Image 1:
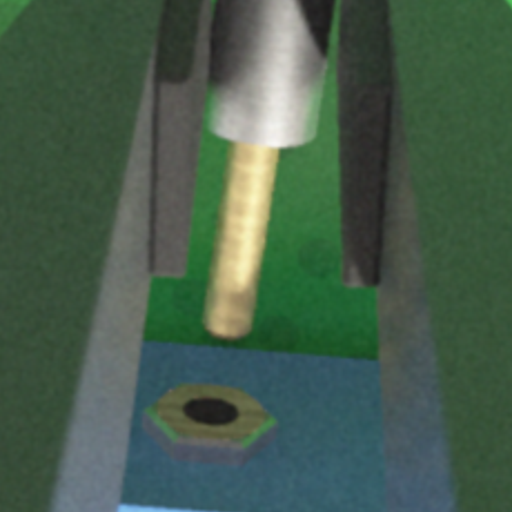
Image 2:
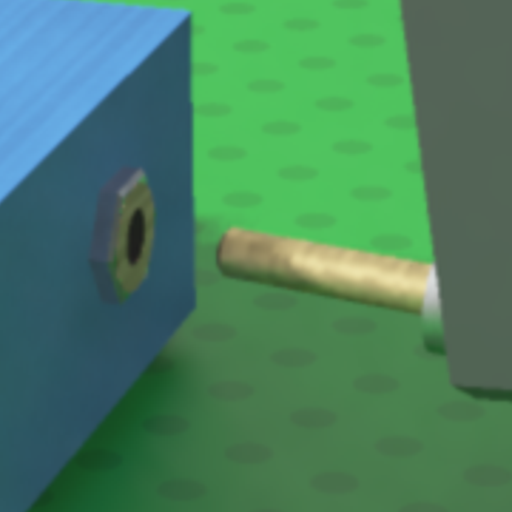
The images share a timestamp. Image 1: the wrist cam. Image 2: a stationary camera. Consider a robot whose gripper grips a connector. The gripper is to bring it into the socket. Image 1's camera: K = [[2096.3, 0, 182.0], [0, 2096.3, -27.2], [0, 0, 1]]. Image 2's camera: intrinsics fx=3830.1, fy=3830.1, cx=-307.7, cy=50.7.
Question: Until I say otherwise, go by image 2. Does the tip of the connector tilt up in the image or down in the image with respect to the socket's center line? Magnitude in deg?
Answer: up, 4 degrees
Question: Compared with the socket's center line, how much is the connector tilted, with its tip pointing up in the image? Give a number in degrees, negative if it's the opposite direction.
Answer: 4
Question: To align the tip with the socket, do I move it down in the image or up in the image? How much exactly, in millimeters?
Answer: up, 0.3 mm
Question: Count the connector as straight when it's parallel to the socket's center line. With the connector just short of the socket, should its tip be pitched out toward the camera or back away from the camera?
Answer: Out toward the camera
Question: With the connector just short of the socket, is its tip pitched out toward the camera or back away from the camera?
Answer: Back away from the camera
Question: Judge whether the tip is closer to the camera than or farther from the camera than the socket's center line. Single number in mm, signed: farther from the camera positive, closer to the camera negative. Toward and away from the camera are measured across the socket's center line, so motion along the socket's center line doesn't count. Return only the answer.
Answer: -0.6
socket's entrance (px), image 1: (210, 411)
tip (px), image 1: (226, 331)
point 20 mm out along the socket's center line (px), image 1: (231, 190)
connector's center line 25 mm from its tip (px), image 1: (269, 41)
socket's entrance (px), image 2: (135, 237)
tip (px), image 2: (222, 250)
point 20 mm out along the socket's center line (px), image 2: (378, 266)
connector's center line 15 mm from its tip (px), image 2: (404, 286)
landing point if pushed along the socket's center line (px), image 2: (132, 240)
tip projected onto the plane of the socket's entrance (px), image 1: (218, 412)
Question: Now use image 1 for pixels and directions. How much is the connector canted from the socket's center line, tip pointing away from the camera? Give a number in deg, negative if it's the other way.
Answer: -3
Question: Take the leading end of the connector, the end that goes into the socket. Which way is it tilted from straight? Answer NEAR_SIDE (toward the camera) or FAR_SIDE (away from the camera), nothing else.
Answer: NEAR_SIDE
